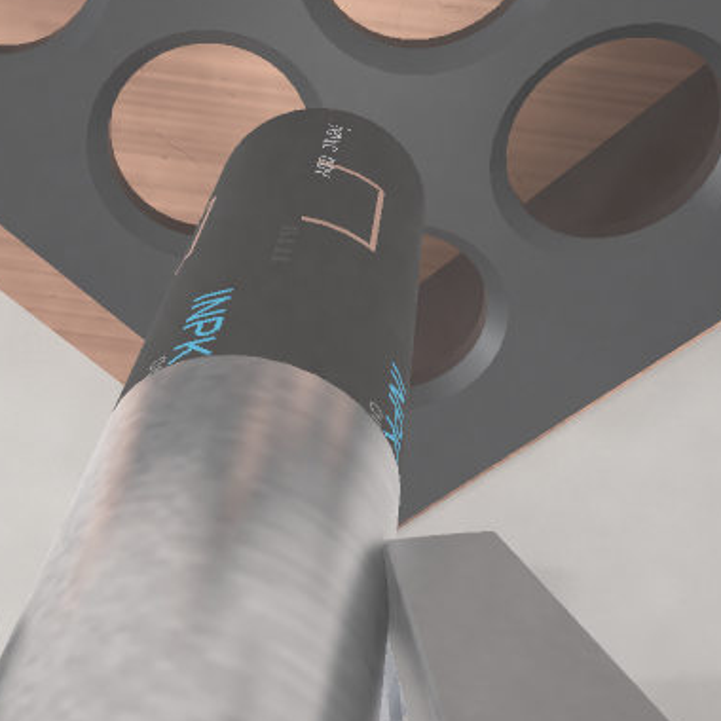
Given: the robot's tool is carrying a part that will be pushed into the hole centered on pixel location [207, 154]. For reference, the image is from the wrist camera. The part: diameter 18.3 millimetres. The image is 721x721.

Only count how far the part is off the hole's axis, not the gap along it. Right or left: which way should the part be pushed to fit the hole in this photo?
It should be pushed to the left.
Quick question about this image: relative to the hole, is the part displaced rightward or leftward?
It's displaced rightward.
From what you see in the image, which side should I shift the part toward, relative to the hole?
The left
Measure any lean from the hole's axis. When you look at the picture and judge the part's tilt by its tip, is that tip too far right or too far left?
The tip is too far right.
